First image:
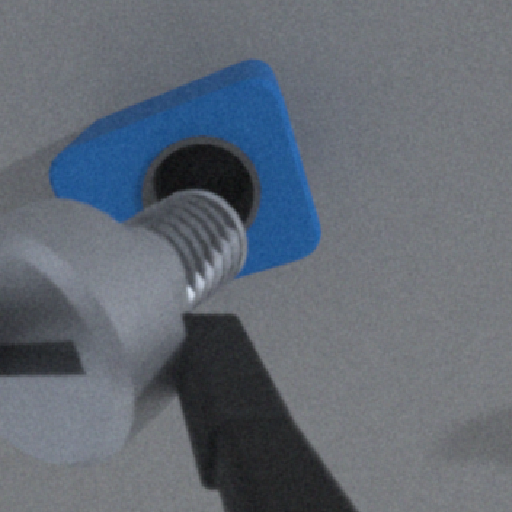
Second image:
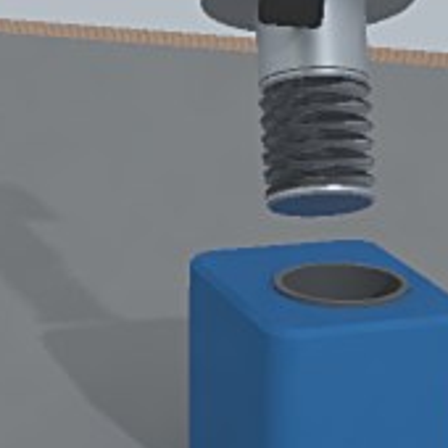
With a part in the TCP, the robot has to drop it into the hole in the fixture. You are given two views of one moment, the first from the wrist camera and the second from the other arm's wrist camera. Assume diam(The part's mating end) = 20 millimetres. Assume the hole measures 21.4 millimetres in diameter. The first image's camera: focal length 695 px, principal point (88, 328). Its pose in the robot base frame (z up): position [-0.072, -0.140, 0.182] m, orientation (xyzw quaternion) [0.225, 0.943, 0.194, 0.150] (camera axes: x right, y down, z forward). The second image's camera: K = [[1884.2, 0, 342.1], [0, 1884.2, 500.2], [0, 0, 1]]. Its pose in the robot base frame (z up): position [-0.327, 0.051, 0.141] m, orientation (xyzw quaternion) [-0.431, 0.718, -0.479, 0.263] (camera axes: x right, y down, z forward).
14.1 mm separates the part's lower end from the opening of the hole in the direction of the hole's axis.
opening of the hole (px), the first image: (200, 196)
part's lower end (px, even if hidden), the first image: (202, 238)
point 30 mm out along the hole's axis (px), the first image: (190, 244)
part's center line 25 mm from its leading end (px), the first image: (124, 289)
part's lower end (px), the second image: (321, 205)
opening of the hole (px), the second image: (341, 281)
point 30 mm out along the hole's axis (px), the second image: (347, 113)
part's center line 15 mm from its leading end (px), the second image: (316, 120)
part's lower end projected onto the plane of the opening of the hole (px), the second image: (318, 283)
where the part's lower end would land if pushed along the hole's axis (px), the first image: (205, 216)
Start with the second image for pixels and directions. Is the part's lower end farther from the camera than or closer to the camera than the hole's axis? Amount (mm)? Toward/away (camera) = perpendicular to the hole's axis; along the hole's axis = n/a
1.5 mm closer
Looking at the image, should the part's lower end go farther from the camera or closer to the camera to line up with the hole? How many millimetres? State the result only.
1.5 mm farther
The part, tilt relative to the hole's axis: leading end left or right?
right
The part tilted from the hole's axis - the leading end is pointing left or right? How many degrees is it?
5° right
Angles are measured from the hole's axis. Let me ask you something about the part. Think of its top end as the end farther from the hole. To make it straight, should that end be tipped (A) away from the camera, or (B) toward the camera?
B
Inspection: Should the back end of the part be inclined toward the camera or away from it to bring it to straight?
The back end should be inclined 27° toward the camera.
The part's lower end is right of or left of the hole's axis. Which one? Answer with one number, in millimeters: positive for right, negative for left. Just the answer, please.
-4.0
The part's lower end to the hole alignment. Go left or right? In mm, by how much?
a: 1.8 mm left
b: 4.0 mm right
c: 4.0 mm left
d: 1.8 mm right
b
